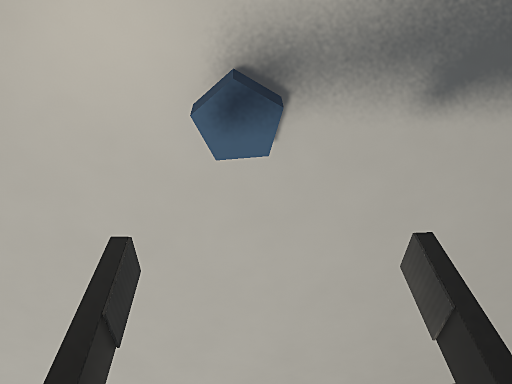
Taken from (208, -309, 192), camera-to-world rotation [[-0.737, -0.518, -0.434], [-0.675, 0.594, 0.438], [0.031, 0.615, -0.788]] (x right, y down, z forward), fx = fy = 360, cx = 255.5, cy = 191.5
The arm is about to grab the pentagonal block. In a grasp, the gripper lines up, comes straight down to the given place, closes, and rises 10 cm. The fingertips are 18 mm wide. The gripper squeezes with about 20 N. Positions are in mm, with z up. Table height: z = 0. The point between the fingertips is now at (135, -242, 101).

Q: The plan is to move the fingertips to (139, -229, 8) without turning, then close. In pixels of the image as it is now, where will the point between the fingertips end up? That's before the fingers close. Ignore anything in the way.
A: (241, 140)

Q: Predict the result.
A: It's held firmly, and lifts cleanly.

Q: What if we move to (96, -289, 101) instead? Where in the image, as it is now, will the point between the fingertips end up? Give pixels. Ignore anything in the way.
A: (443, 231)
